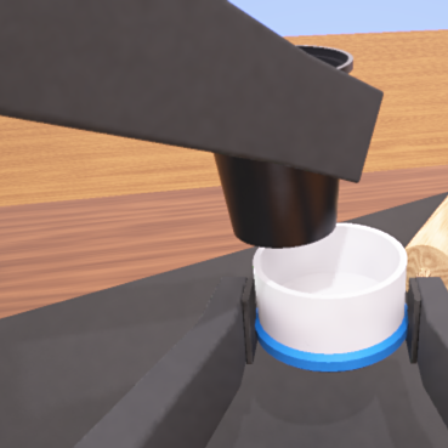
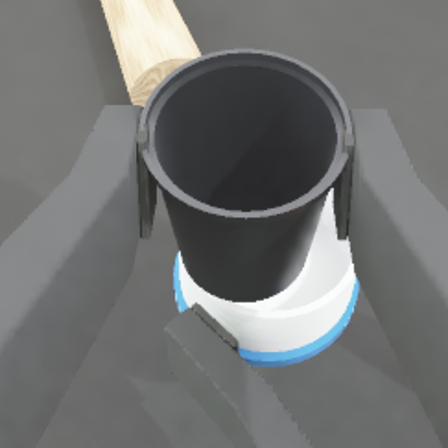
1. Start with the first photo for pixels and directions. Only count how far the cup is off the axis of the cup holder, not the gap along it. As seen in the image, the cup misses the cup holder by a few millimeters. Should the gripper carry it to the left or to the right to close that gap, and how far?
To the right, 11.7 mm
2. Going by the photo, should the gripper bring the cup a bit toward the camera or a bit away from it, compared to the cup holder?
A bit away from the camera, 2.3 mm.
